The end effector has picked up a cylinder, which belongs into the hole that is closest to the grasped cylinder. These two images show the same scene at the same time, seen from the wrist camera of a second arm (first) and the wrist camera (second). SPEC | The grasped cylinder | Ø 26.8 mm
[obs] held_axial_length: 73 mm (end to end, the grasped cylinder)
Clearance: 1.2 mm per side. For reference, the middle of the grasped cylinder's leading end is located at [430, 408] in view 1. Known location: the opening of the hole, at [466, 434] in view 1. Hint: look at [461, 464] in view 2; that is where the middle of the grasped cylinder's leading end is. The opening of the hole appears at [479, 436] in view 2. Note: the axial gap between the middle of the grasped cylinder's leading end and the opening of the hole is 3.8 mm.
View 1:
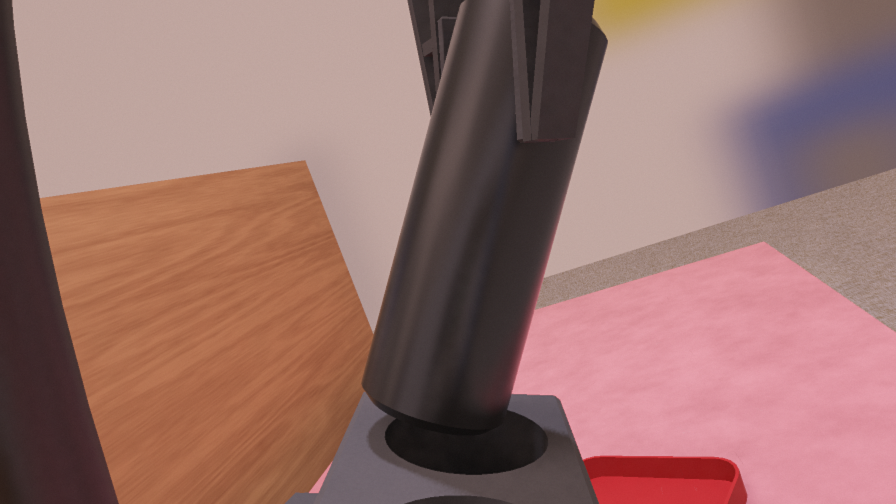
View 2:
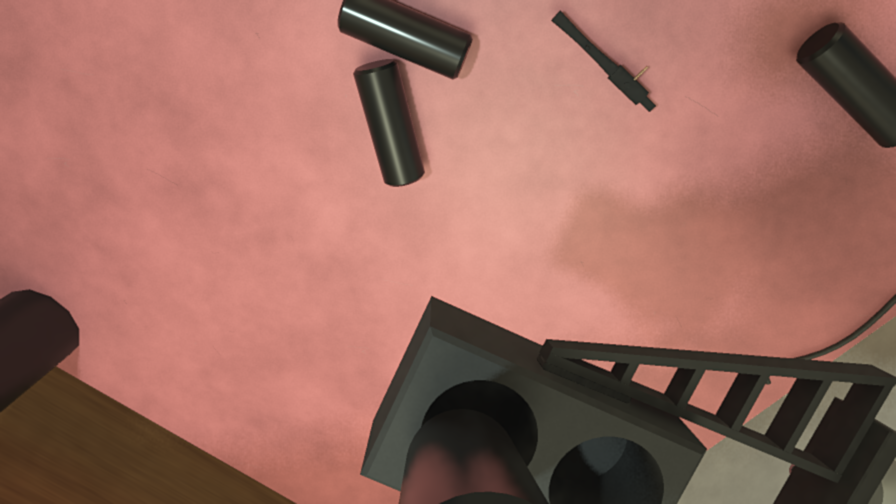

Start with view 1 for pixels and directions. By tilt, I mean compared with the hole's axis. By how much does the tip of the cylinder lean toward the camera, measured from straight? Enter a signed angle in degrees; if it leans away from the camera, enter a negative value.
5°
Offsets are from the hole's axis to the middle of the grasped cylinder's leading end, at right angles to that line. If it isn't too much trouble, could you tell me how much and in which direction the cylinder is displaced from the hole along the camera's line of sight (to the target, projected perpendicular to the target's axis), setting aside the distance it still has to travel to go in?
2.1 mm away from the camera
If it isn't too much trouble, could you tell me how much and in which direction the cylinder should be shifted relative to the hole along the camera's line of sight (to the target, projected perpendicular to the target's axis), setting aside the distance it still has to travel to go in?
2.1 mm toward the camera
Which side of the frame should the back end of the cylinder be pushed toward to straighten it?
Left
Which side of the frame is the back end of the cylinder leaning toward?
Right
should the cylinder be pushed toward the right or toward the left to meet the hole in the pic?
toward the right
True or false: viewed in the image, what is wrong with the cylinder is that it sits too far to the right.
False
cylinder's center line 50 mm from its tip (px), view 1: [502, 141]
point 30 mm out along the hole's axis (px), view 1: [471, 270]
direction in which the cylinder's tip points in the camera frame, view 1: [-0.26, 0.97, 0.05]
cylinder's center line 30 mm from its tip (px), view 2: [468, 502]
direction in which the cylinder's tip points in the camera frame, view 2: [-0.03, 0.09, 1.00]
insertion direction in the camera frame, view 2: [-0.02, -0.16, 0.99]
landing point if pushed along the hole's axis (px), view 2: [460, 456]
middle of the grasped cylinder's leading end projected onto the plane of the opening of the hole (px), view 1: [429, 428]
